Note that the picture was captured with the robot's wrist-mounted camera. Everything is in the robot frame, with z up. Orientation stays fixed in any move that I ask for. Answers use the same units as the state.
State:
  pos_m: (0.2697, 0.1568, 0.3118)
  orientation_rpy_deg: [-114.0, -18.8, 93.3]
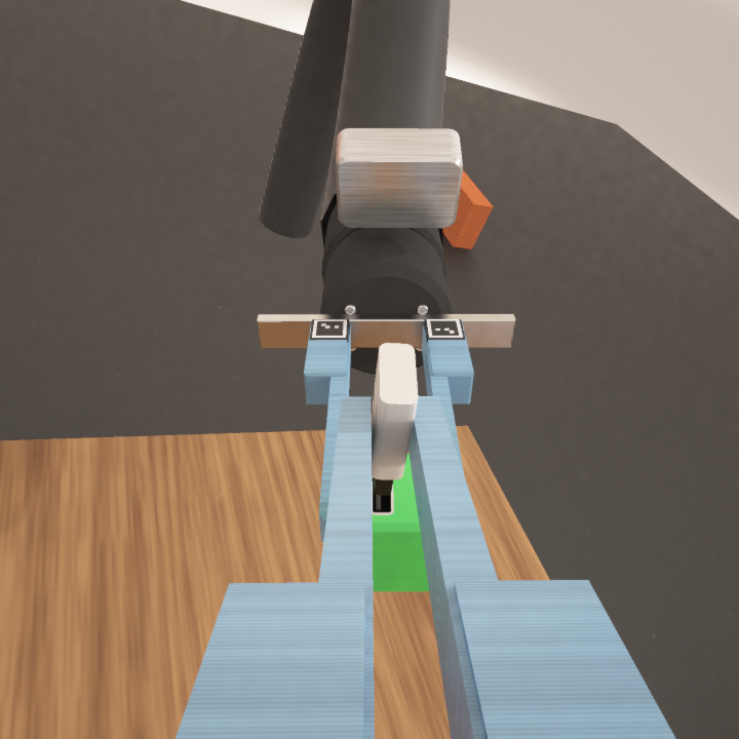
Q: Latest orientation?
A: [-114.0, -18.8, 93.3]

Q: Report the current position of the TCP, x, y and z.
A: (0.2697, 0.1568, 0.3118)
